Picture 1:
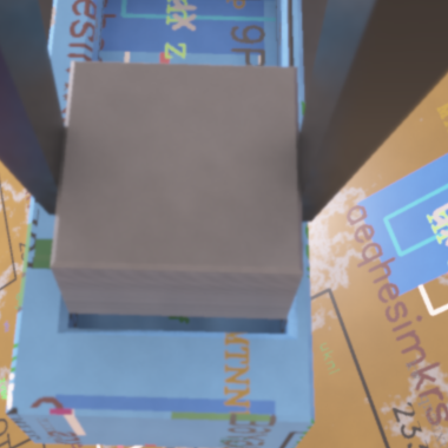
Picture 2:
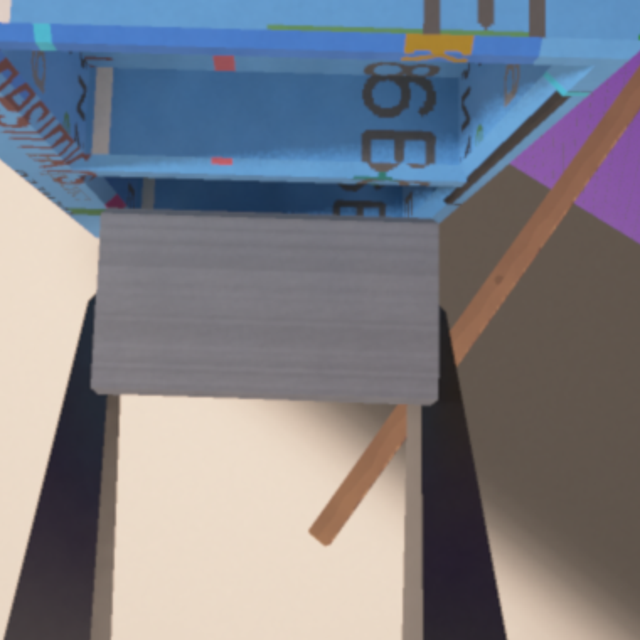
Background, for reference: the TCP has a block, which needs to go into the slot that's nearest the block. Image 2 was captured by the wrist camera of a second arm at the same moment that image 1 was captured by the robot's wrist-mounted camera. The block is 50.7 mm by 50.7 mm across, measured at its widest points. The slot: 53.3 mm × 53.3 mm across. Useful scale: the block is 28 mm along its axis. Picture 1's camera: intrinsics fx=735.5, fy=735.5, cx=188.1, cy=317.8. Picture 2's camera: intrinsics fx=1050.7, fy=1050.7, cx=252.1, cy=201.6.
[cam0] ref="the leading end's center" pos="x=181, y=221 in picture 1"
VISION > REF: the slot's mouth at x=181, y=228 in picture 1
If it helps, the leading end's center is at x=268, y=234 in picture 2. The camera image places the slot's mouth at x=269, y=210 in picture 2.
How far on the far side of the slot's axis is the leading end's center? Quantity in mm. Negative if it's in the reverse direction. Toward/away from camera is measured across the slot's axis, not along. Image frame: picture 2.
0.0
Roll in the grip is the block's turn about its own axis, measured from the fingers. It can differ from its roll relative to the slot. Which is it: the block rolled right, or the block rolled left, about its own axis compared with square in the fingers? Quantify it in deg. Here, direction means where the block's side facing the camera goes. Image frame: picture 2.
0 degrees
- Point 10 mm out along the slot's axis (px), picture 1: x=181, y=209
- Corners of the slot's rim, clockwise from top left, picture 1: x=83, y=135, x=285, y=141, x=289, y=331, x=66, y=325
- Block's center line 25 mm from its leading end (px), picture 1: x=180, y=165
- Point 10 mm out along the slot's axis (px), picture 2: x=267, y=267
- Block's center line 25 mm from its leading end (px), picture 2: x=264, y=380
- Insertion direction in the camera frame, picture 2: [0.03, -0.99, 0.16]
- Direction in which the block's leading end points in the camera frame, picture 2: [0.03, -0.99, 0.16]
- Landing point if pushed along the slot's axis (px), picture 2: x=269, y=210
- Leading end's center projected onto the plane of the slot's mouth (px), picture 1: x=181, y=228
